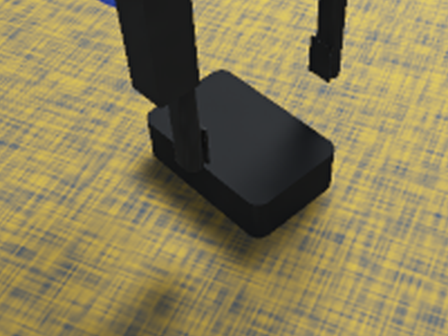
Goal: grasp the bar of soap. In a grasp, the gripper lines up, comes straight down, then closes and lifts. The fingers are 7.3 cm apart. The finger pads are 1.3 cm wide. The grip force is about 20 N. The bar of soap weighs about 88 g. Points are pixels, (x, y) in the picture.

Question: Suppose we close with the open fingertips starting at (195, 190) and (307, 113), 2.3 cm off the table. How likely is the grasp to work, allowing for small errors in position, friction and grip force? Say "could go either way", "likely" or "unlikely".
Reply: could go either way
